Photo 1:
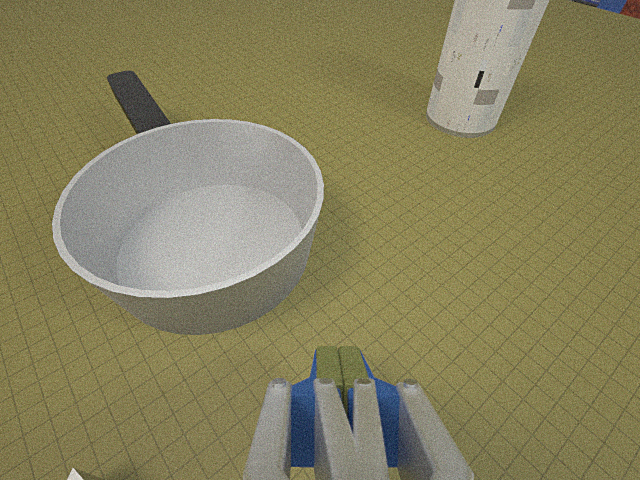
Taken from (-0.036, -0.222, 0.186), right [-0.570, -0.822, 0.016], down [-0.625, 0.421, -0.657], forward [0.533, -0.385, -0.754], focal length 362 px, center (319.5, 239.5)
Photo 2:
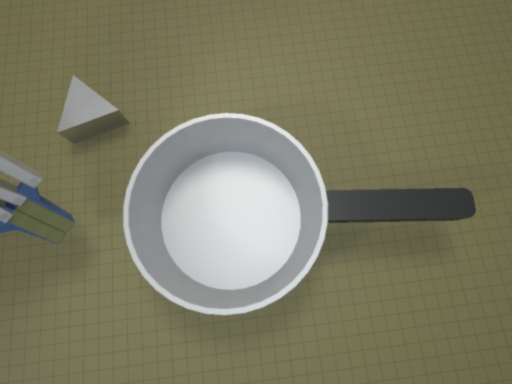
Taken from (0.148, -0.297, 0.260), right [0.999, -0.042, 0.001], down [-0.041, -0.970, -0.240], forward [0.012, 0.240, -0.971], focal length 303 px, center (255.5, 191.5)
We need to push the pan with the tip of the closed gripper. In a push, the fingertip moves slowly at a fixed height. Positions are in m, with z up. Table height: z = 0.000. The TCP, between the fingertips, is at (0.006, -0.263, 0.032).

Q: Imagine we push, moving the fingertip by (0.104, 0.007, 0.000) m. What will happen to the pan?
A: It slides along with almost no turn.

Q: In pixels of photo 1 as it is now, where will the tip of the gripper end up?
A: (219, 232)

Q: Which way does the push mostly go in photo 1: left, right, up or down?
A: up

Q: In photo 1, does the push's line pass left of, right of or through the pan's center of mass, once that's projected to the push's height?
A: Through it

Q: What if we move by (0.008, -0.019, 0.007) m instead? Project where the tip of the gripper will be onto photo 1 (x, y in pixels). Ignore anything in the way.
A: (360, 331)

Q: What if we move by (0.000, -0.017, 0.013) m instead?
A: (371, 341)

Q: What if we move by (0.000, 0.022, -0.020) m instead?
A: (295, 420)
